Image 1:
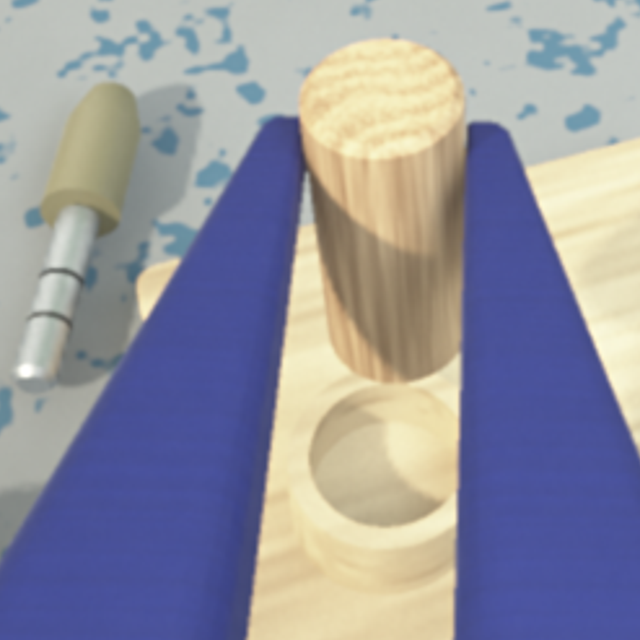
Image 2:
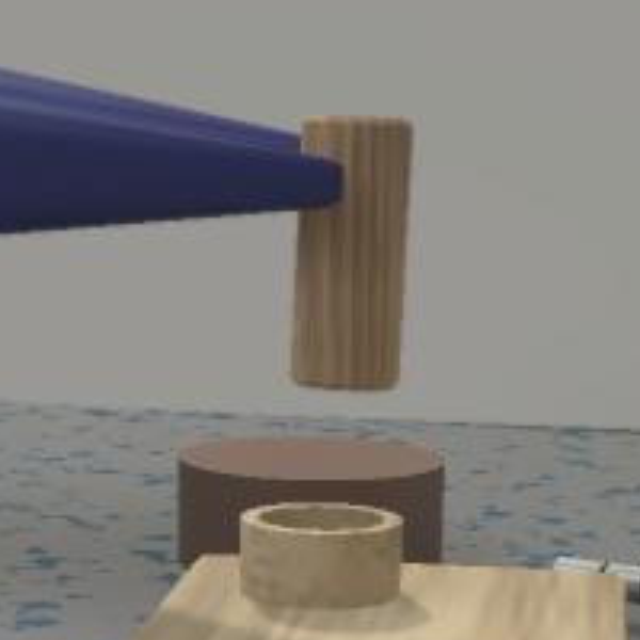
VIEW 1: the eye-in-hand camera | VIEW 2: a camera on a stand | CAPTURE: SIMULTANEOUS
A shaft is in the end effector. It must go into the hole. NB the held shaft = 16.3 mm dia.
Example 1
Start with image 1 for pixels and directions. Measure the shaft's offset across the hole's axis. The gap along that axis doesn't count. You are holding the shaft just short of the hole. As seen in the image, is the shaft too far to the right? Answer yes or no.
Yes

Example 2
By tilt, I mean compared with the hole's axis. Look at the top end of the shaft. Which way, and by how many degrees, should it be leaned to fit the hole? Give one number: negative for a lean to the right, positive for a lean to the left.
-2.7°

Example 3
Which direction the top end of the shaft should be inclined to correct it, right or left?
It should be inclined to the right.

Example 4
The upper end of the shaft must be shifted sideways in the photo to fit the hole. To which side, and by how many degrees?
Right, 2.7°

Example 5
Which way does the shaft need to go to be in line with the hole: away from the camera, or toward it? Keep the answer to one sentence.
It needs to go toward the camera.

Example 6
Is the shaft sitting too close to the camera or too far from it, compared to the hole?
Too far

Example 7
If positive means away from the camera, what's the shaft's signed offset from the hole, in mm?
+3.8 mm
